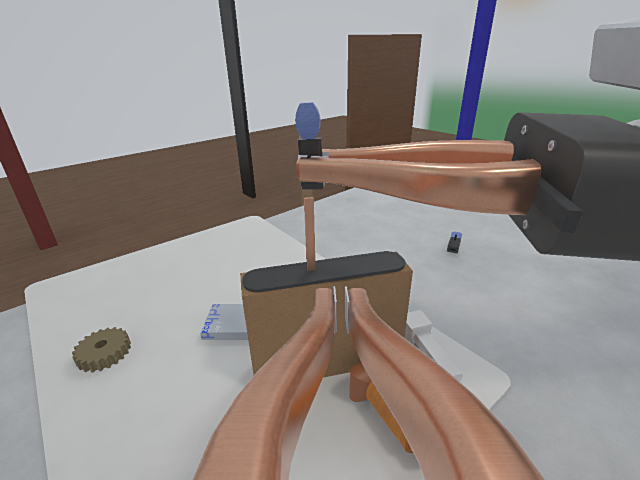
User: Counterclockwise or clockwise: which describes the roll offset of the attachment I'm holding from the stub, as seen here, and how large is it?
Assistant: Clockwise, 20°.
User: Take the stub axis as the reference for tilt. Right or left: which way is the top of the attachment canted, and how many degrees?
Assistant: Left, 3 degrees
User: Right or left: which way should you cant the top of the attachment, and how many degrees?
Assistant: Right, 3 degrees
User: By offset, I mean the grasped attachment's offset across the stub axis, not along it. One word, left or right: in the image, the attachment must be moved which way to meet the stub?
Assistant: left
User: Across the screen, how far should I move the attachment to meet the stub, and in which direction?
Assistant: 3.0 mm to the left
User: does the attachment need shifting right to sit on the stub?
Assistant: no
